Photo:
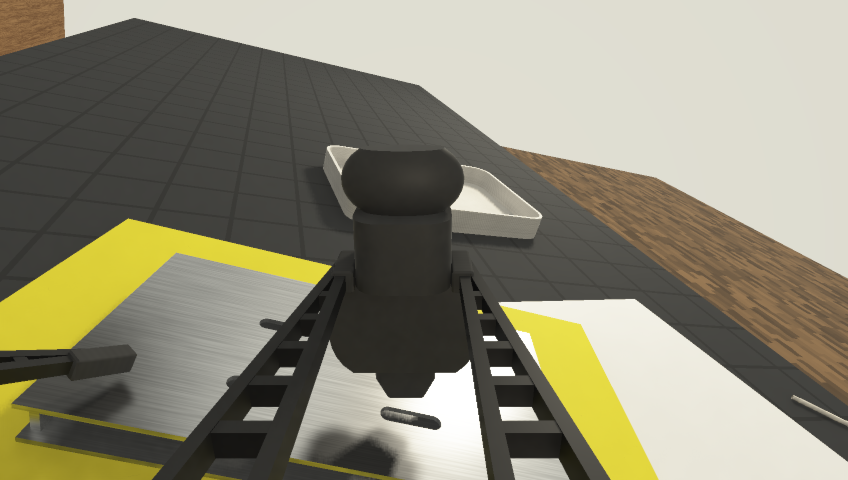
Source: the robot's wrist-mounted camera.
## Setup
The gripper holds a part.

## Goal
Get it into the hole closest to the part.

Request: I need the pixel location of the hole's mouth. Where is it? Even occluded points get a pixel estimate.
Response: (411, 418)

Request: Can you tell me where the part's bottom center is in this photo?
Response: (405, 395)

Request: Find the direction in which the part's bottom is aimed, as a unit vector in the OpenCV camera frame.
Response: [0.00, 0.94, 0.34]

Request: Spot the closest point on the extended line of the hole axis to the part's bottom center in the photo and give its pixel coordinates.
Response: (417, 397)

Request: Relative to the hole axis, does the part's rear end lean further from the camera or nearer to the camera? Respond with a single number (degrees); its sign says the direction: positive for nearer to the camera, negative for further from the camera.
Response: -2

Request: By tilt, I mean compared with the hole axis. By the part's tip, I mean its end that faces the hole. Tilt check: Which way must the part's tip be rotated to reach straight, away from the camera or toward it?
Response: The tip must be rotated 2° away from the camera.

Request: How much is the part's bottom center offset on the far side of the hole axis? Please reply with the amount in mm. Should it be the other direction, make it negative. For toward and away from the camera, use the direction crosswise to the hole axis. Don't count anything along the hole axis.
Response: -1

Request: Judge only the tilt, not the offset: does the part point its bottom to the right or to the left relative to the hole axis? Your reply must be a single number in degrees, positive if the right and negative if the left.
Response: 15

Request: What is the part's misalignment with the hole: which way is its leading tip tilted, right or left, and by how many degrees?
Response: Right, 15 degrees

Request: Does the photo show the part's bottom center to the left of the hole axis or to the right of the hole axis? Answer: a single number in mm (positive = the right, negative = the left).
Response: -4
